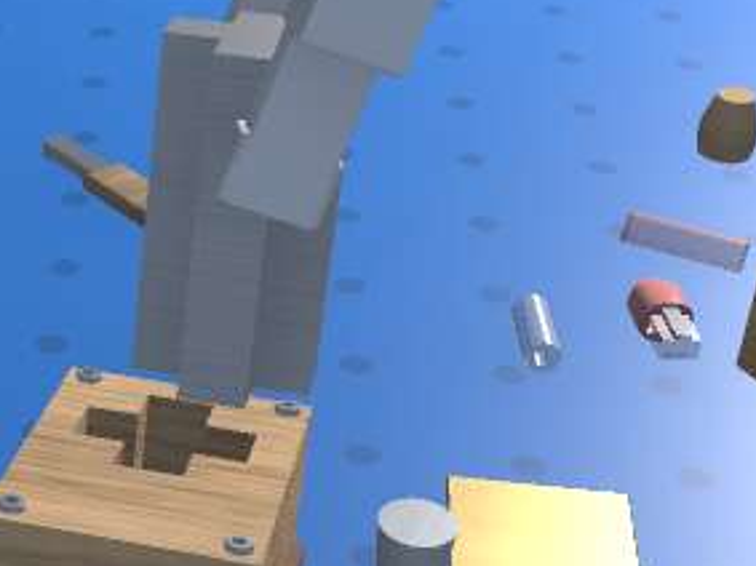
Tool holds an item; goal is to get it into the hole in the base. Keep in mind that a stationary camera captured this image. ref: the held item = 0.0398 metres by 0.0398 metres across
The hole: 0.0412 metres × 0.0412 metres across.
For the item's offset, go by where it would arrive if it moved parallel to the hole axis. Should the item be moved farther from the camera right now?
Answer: Yes
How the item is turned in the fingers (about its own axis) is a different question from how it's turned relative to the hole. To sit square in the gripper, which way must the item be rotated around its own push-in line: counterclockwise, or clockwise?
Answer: It must be rotated counterclockwise, by 17 degrees.
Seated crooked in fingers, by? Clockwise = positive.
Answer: +17°
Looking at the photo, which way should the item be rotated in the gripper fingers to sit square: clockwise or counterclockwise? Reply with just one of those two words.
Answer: counterclockwise
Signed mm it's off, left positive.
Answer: -12 mm
